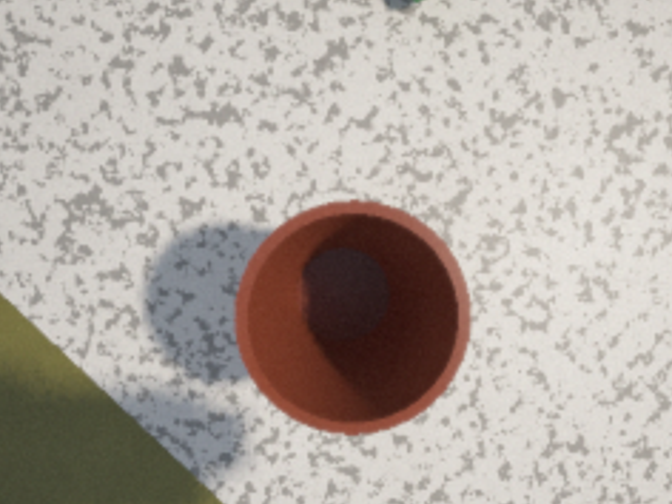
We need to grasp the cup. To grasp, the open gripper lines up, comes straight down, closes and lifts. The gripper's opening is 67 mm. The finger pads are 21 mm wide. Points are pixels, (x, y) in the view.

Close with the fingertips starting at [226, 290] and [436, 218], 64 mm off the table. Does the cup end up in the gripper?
Yes.
